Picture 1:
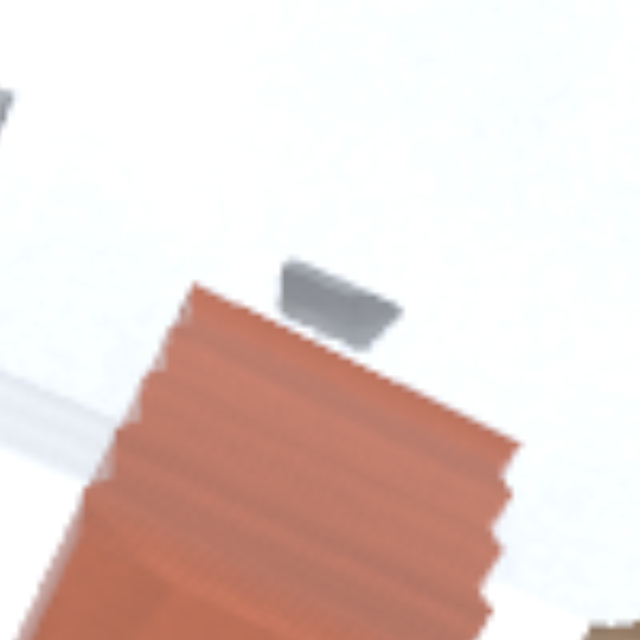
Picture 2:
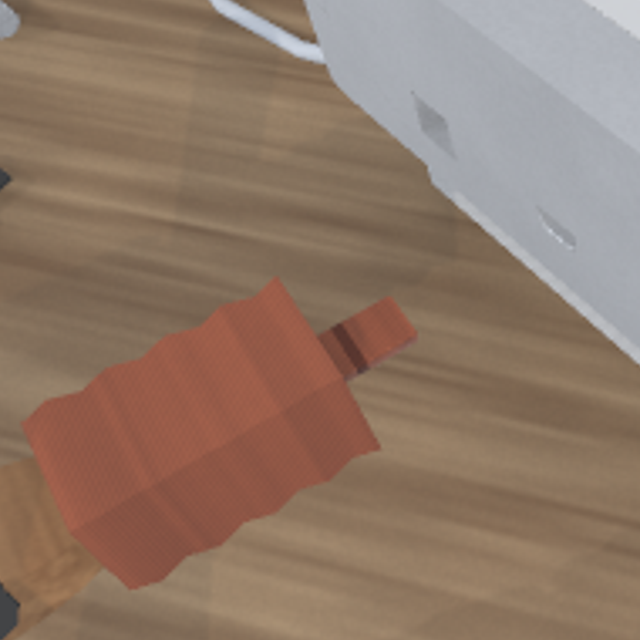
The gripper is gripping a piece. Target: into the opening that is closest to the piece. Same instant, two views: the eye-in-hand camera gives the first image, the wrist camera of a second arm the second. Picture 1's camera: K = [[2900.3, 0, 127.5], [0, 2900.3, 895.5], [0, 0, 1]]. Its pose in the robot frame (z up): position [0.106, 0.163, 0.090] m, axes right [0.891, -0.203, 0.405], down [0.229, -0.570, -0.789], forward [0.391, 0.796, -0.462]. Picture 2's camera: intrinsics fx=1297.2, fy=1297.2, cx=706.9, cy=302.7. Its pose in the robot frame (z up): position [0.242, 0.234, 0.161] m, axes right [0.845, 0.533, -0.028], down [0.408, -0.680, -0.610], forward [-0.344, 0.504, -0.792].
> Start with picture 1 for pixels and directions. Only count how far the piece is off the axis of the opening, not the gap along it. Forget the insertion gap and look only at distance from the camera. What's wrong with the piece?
Too close to the camera.
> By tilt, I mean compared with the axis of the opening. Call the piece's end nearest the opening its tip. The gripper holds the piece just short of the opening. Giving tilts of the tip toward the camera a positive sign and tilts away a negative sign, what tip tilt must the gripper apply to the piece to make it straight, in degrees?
+2°
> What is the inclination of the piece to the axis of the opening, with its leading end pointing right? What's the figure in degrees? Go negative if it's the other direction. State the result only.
9
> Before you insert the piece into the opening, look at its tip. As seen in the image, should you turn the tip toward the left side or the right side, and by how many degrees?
The left side, 9 degrees
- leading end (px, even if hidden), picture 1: [312, 432]
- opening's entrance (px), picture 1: [333, 309]
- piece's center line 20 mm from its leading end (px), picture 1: [256, 589]
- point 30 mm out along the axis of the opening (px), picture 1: [360, 517]
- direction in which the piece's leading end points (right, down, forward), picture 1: [0.17, -0.48, 0.86]
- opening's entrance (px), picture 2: [556, 229]
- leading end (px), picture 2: [406, 319]
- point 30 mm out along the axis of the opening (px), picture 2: [342, 379]
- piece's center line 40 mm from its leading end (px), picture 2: [62, 516]
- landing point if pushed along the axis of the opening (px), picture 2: [546, 222]
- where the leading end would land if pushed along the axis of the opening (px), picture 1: [299, 300]
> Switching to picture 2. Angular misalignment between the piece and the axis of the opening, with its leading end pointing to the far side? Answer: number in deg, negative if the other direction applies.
-7
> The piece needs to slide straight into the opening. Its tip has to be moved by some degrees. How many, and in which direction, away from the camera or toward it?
7 degrees, away from the camera.
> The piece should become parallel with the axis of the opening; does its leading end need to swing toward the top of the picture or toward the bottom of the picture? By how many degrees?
up, 5 deg
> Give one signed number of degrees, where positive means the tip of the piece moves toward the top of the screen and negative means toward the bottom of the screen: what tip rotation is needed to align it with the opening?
5
